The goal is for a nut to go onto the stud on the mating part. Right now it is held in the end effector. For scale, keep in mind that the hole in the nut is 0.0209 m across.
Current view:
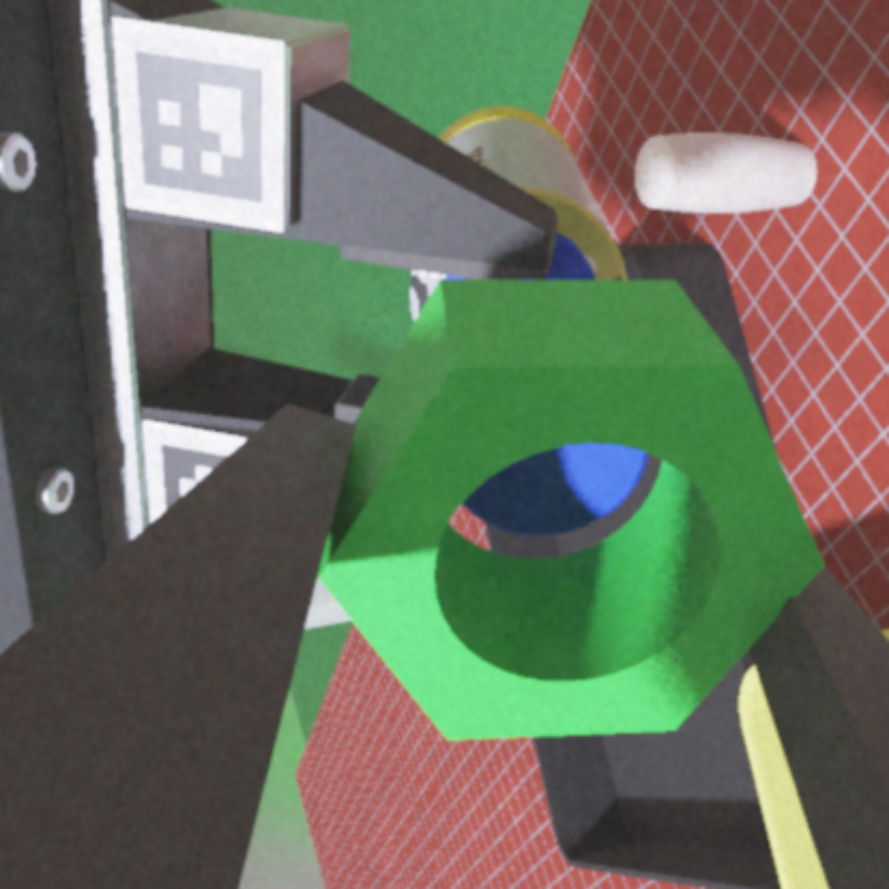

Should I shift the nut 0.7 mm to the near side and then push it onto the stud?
No. That move goes the wrong way. Tilt the nut's rear end 3° left and 2° to the near side, pivoting on its leading end. Shift the nut 0.7 mm to the far side. Then slide it straight on.
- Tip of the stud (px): (544, 448)
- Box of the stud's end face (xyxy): [444, 354, 645, 533]
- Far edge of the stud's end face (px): (558, 532)
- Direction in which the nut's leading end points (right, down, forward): [-0.10, -0.53, 0.84]
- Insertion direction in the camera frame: [-0.03, -0.51, 0.86]
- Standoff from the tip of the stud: 3.2 mm
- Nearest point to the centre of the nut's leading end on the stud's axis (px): (547, 465)
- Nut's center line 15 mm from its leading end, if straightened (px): (561, 552)
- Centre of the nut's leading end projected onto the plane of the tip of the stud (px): (542, 442)
